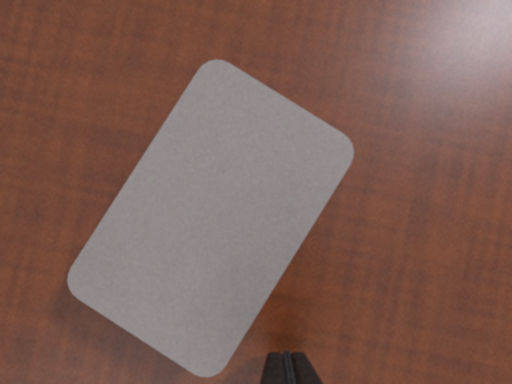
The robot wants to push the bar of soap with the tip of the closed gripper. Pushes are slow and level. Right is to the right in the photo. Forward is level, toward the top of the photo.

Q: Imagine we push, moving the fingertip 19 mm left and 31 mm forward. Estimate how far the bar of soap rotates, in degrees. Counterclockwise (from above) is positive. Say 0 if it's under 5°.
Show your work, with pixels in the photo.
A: The push goes from (286, 361) to (234, 272).
In the photo, it goes mostly up.
The center of mass is at (216, 214).
The push's line passes left of the center of mass.
Pushing up, left of the center of mass, turns it clockwise.
Answer: -16
